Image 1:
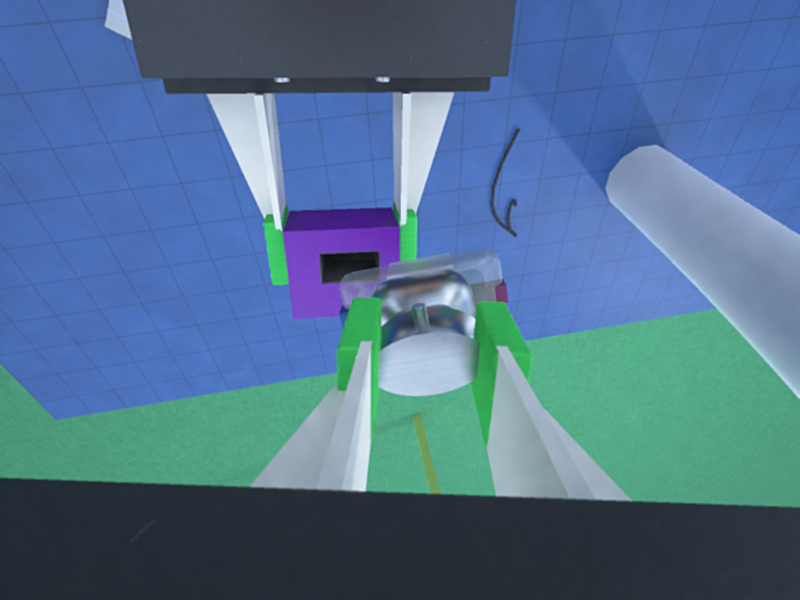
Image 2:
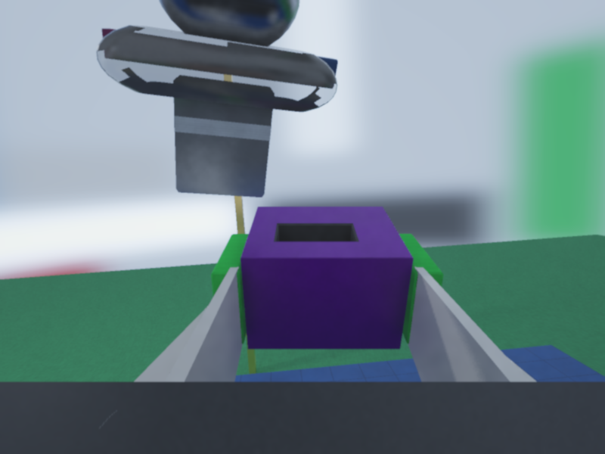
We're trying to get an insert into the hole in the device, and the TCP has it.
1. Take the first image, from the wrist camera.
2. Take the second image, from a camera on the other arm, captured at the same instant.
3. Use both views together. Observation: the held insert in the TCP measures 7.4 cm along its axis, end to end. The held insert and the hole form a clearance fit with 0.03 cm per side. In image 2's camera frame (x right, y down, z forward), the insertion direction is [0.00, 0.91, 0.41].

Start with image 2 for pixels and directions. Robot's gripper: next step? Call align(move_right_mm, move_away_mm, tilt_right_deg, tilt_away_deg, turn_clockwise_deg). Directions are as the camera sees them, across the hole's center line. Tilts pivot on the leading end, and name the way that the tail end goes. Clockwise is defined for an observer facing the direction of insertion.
align(28.2, 0.1, -8, 5, 10)

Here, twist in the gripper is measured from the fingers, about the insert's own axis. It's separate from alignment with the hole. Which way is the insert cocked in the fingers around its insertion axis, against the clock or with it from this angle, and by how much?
Against the clock, 12°
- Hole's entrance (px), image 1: (350, 267)
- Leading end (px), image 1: (421, 271)
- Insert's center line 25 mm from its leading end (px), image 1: (423, 294)
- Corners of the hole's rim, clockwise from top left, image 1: (319, 254), (378, 251), (379, 279), (322, 282)
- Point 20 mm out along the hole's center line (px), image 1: (351, 286)
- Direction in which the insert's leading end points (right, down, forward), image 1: [0.02, -0.37, 0.93]
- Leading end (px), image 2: (221, 187)
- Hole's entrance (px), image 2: (315, 231)
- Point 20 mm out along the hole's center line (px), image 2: (316, 170)
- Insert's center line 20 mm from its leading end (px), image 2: (224, 118)
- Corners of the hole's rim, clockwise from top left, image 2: (278, 223), (351, 223), (357, 240), (275, 240)
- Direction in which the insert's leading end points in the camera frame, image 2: [-0.14, 0.88, 0.46]
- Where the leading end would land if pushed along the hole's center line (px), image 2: (226, 235)
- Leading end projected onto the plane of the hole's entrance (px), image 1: (415, 258)
